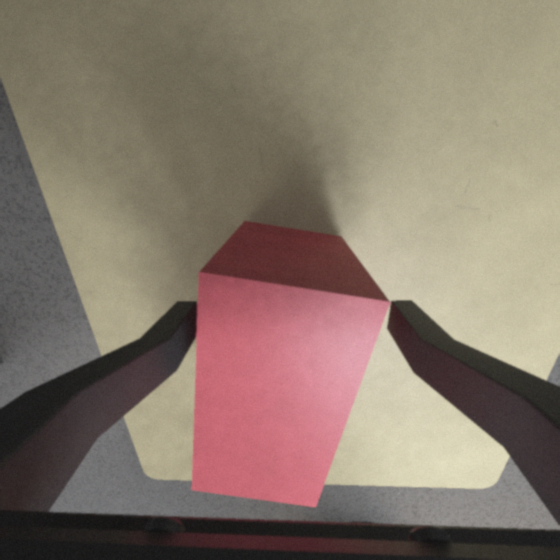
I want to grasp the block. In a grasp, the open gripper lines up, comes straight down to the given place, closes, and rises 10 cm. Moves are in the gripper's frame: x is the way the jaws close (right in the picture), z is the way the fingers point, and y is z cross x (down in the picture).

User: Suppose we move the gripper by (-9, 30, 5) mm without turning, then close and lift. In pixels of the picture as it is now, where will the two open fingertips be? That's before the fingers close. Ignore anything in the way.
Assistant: (191, 364) and (355, 365)

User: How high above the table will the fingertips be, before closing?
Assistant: 48 mm

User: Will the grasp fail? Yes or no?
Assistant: No

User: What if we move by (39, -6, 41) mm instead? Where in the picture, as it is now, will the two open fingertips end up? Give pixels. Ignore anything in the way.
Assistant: (292, 266) and (437, 264)

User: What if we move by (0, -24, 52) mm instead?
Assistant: (223, 230) and (362, 228)
